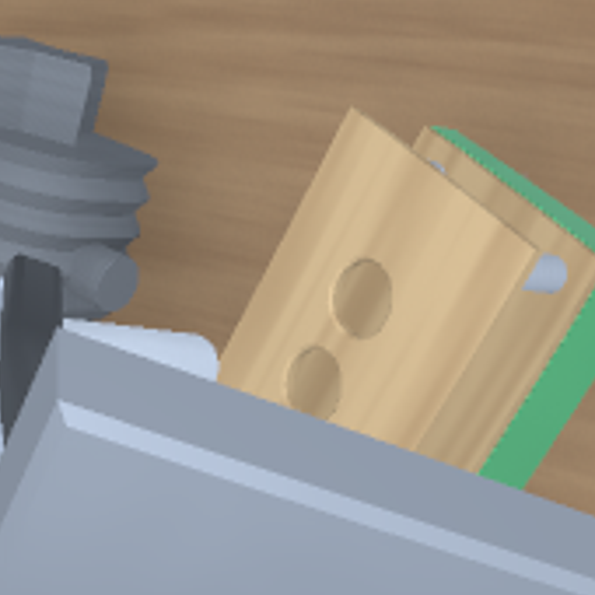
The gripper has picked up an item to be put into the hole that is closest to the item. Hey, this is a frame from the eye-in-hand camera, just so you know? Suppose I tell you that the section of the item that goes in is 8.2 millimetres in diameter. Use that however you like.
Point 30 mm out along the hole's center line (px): (141, 381)
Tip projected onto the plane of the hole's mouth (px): (321, 373)
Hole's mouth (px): (310, 385)
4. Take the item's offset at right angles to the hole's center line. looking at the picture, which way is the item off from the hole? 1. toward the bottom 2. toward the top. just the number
2
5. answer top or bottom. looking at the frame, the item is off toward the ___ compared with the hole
top
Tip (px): (198, 369)
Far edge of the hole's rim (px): (283, 384)
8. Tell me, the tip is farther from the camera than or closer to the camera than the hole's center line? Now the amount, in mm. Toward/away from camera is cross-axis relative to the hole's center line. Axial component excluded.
2 mm closer
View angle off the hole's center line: 41.4 degrees
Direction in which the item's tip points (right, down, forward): [0.84, 0.08, 0.54]
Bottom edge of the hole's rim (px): (309, 422)
